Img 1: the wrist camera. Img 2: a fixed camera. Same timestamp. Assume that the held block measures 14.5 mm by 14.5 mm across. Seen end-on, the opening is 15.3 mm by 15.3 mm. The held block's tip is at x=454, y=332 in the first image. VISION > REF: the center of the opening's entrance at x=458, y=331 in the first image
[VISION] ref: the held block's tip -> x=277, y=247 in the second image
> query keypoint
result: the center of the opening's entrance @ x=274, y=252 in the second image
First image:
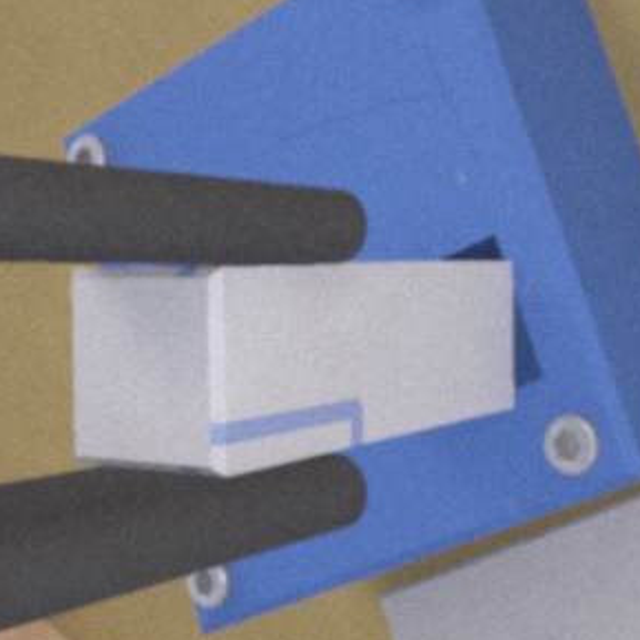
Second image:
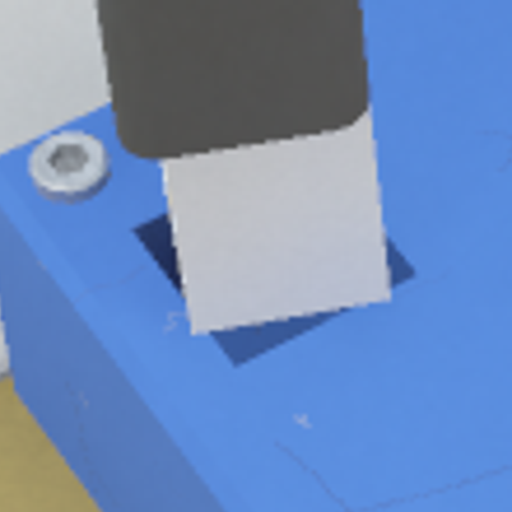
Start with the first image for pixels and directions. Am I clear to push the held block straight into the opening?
Not yet. Roll the held block 22° counterclockwise, as seen from its tail end. Then slide it straight in.
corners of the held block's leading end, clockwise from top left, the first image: x=400, y=268, x=509, y=268, x=510, y=399, x=402, y=393
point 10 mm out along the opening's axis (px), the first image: x=399, y=336
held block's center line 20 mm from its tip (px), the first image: x=326, y=347
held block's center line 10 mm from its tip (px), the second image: x=265, y=160
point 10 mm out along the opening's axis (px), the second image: x=264, y=167
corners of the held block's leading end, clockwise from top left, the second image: x=176, y=196, x=351, y=166, x=379, y=299, x=201, y=331
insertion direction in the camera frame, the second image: [-0.06, 0.64, 0.77]
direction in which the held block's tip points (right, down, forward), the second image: [-0.04, 0.65, 0.76]
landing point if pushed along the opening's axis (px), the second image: x=277, y=250
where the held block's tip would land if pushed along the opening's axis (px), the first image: x=456, y=332
